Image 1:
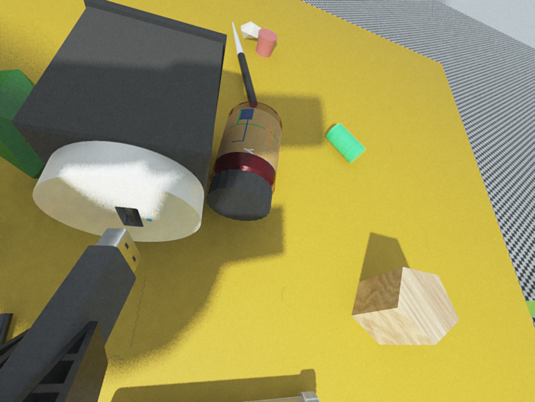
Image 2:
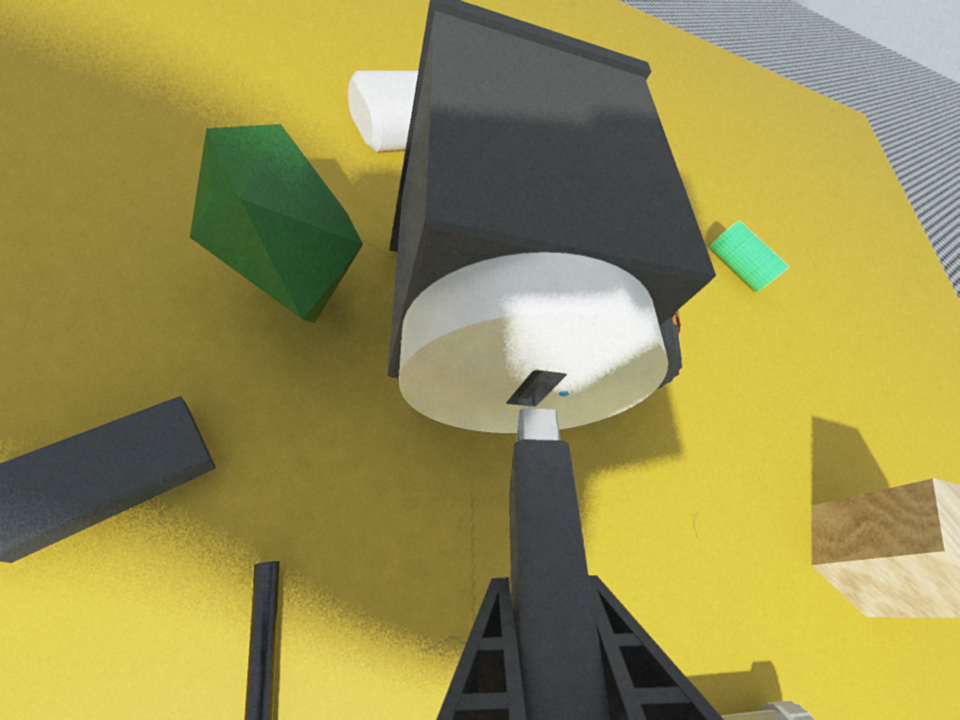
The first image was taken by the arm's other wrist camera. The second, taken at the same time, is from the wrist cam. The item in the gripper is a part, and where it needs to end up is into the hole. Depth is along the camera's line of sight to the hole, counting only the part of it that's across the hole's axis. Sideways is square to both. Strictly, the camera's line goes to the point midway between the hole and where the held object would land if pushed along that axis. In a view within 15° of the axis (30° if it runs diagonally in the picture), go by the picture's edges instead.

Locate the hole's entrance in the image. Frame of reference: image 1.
(130,217)

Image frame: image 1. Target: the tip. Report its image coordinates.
(125,243)

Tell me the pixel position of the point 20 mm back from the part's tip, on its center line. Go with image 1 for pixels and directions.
(94,296)

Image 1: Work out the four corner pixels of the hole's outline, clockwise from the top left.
(113,206), (137,208), (144,227), (123,225)

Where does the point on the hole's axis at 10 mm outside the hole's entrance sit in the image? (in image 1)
(123,243)

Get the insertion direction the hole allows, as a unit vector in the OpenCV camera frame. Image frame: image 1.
[-0.03, -0.87, 0.49]

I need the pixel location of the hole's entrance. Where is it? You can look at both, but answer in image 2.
(534,389)

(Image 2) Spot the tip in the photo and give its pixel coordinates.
(534,435)

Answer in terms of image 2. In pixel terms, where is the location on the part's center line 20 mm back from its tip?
(541,531)

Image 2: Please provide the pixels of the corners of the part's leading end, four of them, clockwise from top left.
(519,407), (557,408), (547,461), (514,460)

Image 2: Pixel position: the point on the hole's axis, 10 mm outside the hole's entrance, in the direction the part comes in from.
(539,436)

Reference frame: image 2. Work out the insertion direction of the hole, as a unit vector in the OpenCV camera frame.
[-0.03, -0.87, 0.49]

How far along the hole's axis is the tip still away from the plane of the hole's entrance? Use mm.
9 mm

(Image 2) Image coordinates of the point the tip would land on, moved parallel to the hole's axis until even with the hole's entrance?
(530,394)

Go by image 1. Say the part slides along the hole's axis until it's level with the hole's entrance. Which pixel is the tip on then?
(131,220)

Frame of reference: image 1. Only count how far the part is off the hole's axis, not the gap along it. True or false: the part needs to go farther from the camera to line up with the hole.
False

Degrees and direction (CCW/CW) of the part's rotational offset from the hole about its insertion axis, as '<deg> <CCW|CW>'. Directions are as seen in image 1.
16 CCW

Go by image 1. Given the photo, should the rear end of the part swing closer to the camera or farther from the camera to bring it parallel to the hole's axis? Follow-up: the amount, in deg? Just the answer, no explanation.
15° farther

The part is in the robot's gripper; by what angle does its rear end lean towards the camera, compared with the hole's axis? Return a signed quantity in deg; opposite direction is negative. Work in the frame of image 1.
15

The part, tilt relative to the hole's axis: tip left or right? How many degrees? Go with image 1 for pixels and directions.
12° right

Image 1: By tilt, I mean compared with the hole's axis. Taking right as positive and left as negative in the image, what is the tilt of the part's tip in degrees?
12°

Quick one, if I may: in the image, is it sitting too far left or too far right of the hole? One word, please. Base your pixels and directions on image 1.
right

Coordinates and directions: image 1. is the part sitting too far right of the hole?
yes

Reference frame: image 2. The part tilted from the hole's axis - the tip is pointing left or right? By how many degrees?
0°

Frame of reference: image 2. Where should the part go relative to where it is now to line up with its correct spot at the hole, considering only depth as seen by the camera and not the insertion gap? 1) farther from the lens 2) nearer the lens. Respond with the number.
2
